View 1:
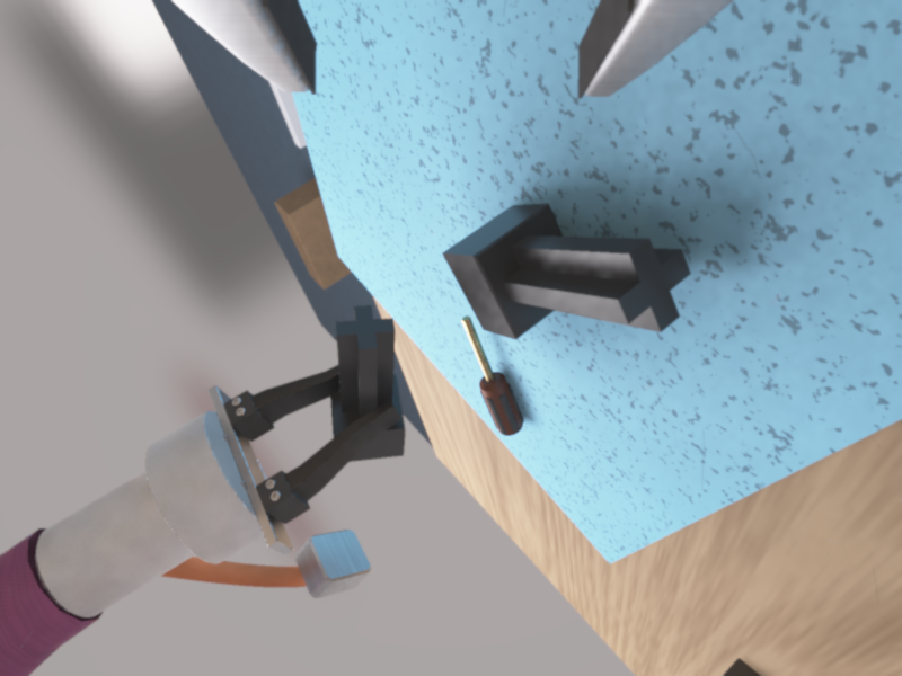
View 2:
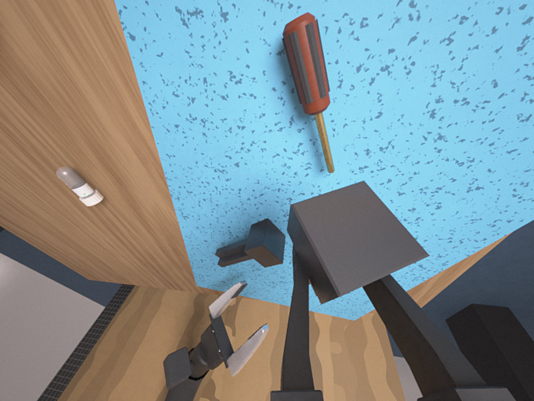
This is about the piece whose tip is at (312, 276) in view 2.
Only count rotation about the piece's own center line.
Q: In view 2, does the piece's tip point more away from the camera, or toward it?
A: away

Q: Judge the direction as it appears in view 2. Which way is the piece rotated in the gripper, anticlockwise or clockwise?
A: anticlockwise
